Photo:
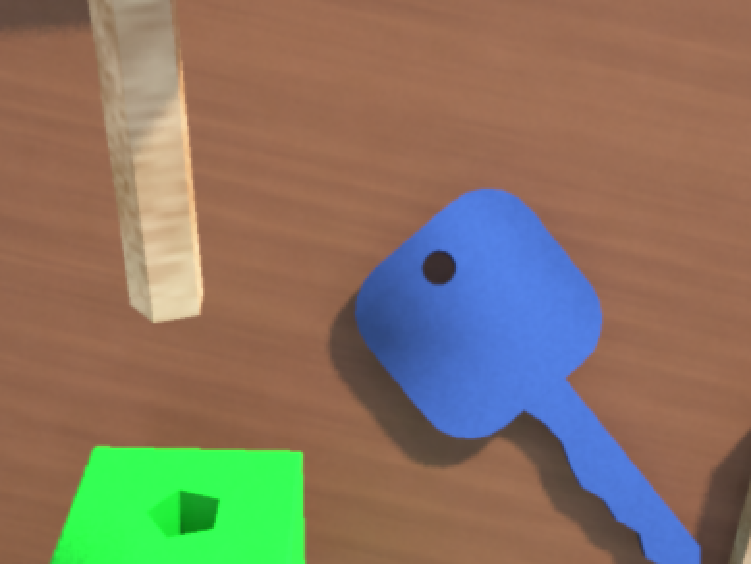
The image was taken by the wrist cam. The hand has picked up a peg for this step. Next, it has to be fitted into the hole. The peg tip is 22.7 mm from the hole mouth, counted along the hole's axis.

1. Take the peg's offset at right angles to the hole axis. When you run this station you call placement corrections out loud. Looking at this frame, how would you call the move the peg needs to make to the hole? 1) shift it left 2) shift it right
1
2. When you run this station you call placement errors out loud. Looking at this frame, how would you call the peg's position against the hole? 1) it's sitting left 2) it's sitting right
2
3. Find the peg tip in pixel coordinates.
[169, 304]
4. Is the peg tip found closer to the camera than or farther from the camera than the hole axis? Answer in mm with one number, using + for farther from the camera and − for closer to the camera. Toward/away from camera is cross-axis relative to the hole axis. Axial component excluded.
3
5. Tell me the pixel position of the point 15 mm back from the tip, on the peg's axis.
[150, 139]
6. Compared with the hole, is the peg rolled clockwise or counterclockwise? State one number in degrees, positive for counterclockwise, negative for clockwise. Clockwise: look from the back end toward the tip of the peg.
4
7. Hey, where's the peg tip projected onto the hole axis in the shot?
[161, 318]
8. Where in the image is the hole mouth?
[185, 513]
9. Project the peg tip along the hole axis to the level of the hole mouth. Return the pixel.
[191, 497]
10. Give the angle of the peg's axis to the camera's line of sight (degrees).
62
